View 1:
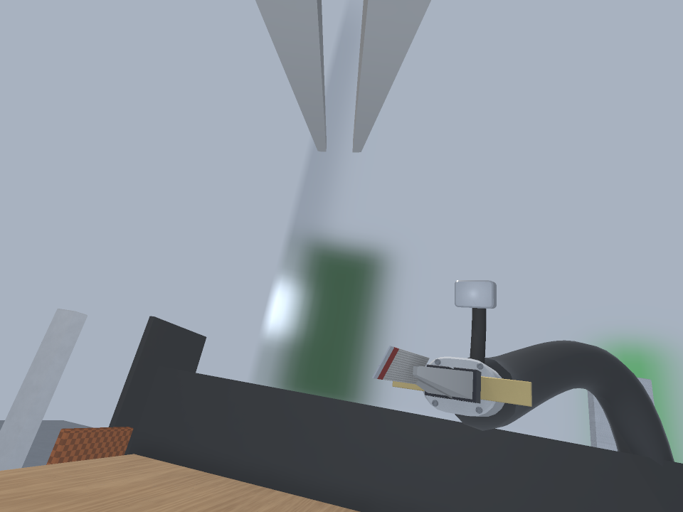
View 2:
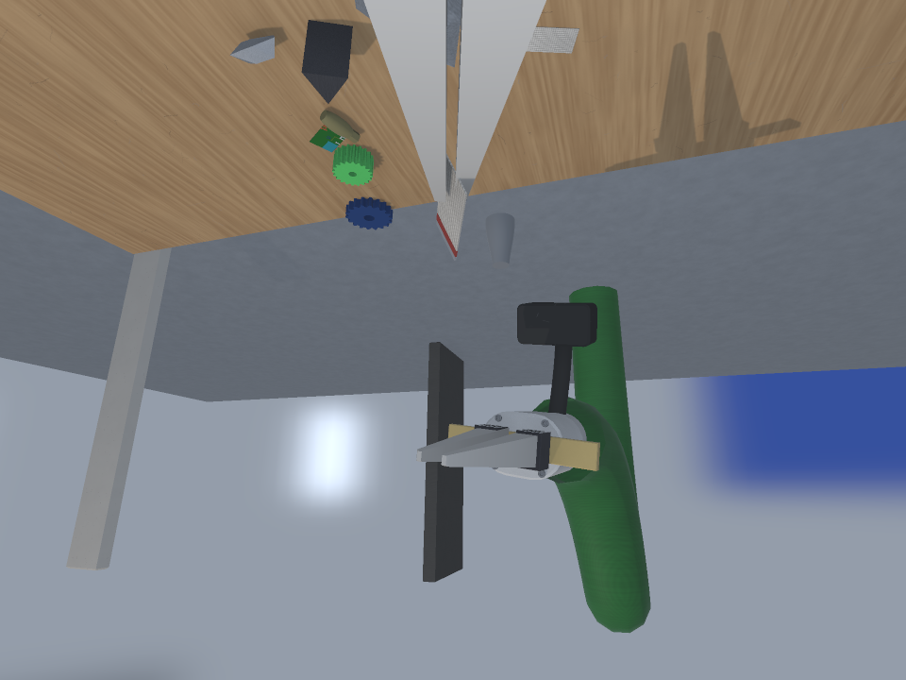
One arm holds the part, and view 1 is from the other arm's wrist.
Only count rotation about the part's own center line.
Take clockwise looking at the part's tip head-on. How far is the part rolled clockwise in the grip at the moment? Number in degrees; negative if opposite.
26
